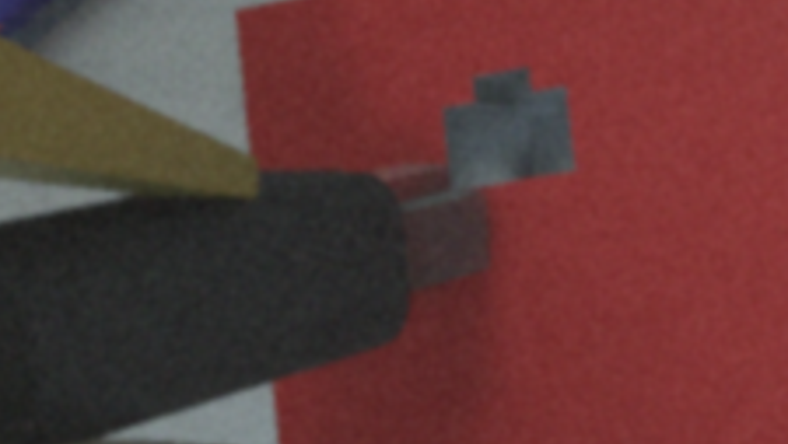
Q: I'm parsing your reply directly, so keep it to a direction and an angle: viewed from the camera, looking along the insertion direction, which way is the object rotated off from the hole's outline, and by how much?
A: clockwise 9°
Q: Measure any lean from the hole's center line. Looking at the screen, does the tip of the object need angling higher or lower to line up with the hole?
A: Lower
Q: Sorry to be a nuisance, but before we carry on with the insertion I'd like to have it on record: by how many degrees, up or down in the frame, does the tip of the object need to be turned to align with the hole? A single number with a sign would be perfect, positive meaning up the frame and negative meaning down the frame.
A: -10°
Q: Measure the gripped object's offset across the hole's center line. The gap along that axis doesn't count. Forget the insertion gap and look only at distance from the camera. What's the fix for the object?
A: Move it toward the camera.
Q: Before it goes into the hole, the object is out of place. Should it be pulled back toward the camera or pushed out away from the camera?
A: Pulled back
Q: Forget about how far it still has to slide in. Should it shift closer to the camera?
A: Yes
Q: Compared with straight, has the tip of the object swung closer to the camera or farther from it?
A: closer
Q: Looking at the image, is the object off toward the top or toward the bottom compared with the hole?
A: It's off toward the bottom of the image.
